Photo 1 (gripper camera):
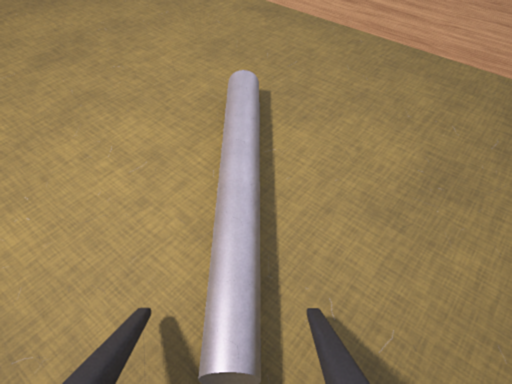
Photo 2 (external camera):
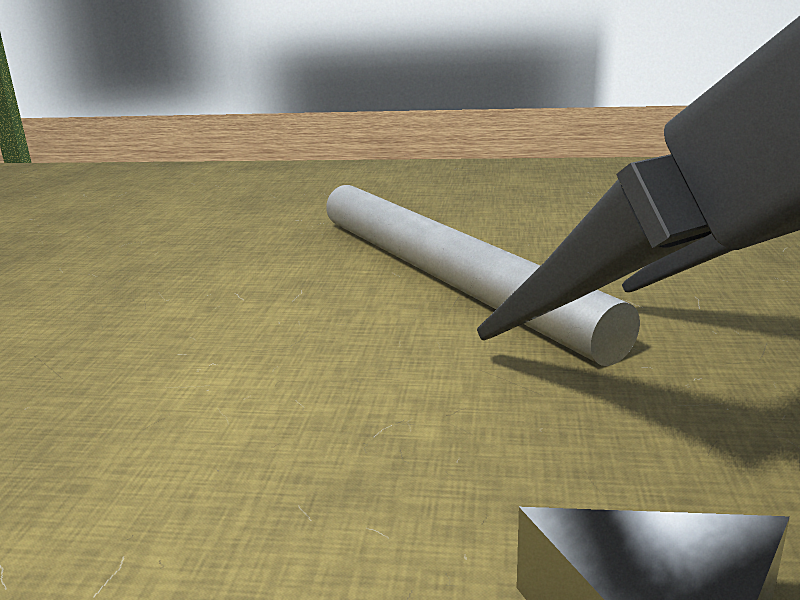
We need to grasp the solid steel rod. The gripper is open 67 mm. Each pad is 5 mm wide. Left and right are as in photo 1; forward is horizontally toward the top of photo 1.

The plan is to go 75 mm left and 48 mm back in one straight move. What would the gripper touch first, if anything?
The solid steel rod
